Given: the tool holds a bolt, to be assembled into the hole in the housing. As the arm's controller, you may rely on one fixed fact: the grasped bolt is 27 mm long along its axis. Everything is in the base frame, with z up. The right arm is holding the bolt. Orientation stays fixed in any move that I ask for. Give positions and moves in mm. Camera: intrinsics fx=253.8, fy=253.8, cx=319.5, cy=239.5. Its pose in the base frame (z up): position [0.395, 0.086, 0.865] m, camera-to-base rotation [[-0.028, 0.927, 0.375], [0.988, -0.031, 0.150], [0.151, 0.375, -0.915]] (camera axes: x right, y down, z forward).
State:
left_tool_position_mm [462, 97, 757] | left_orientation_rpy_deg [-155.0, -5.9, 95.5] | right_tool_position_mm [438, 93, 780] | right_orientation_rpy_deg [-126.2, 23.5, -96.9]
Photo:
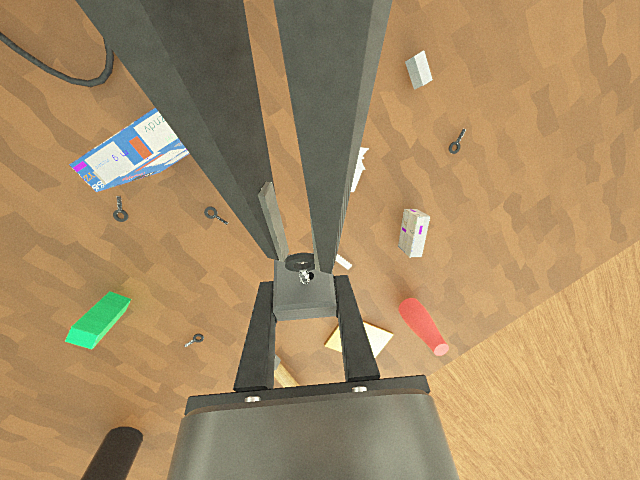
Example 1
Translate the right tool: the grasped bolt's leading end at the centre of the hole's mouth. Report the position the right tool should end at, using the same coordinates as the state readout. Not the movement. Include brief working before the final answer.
Now at [438, 93, 780]
Move by [-1, 2, -2]
x: 438 - 1 = 437
y: 93 + 2 = 95
z: 780 - 2 = 778
=> [437, 95, 778]
